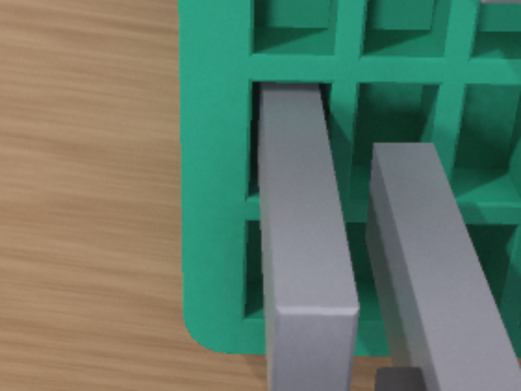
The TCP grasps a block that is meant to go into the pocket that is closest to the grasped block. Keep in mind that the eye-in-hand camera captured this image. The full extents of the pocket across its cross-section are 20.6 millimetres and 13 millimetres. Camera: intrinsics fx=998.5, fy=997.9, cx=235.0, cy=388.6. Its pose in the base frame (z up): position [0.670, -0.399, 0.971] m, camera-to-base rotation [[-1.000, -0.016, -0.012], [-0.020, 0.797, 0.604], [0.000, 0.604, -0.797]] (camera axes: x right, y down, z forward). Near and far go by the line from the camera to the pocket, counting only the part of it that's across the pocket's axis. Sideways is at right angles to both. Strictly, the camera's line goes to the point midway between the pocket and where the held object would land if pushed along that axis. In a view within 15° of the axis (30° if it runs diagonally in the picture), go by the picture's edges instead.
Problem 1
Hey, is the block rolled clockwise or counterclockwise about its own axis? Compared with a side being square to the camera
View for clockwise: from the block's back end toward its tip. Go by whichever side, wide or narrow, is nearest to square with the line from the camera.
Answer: Clockwise

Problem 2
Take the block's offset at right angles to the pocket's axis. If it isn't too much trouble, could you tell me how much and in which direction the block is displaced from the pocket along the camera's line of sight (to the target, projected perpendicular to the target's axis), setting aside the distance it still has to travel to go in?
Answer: 3.7 mm away from the camera
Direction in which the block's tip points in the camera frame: [0.00, -0.60, 0.80]
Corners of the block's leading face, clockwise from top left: (376,144), (428,144), (417,233), (368,233)
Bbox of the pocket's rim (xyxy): [348, 84, 440, 202]
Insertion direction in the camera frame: [0.00, -0.60, 0.80]
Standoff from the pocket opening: 8.7 mm

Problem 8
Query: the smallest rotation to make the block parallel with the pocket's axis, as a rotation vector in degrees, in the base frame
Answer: [0, 0, 0]
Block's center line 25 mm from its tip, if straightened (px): (420,267)

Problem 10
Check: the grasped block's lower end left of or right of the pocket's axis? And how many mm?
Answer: 1.3 mm left

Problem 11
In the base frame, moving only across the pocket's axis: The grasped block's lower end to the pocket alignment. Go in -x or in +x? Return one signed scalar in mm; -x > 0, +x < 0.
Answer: -0.1

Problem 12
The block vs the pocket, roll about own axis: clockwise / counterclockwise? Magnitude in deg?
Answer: 1° counterclockwise
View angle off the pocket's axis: 25°

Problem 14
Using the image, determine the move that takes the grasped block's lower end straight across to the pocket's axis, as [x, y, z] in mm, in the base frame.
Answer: [0.1, -3.9, 0.0]
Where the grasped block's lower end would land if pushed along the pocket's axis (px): (391,167)
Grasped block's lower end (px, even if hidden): (397,190)
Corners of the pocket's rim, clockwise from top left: (360,84), (440,86), (423,202), (348,201)
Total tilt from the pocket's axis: 0°
